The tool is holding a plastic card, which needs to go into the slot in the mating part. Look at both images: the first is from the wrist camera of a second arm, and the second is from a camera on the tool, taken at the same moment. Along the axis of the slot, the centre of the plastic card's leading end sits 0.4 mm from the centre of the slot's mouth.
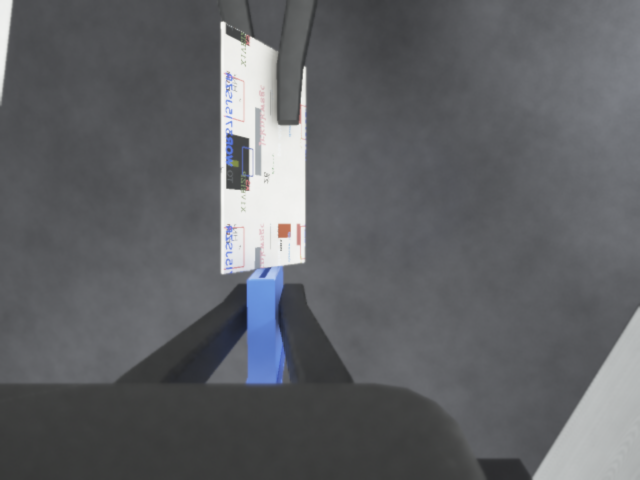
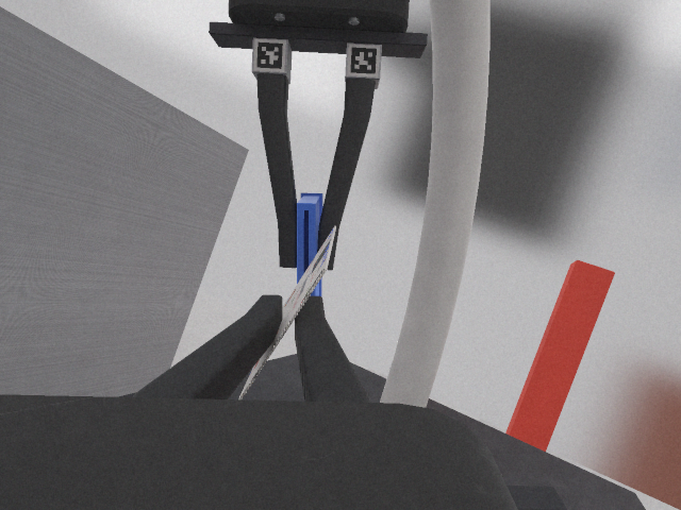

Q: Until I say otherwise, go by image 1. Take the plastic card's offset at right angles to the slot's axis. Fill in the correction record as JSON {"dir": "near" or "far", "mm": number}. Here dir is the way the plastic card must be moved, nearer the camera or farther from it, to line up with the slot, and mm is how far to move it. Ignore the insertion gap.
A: {"dir": "near", "mm": 3}

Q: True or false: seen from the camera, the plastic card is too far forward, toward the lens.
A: False

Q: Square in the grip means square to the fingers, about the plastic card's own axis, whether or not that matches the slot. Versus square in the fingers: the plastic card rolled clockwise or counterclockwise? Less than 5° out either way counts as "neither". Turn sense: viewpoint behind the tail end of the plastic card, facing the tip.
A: Clockwise

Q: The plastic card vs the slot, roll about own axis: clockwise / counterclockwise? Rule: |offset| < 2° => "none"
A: Clockwise

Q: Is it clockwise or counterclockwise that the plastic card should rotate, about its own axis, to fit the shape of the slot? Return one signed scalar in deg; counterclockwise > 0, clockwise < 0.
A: 32

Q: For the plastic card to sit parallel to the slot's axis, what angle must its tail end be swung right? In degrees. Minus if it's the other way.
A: -1
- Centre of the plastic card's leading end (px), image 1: [268, 267]
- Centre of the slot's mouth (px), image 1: [267, 269]
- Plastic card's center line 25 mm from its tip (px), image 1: [268, 204]
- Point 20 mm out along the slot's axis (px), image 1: [267, 217]
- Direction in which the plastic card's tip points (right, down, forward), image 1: [-0.01, 1.00, 0.04]
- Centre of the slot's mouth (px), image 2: [306, 266]
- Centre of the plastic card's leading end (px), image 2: [306, 272]
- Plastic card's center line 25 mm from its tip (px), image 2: [300, 286]
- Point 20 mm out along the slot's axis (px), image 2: [302, 277]
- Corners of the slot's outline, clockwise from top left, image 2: [304, 210], [308, 210], [308, 320], [303, 320]
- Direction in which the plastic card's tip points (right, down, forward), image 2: [0.03, -0.21, 0.98]
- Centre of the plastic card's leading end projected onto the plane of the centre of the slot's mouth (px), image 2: [306, 271]
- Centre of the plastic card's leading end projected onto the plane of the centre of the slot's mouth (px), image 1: [268, 268]
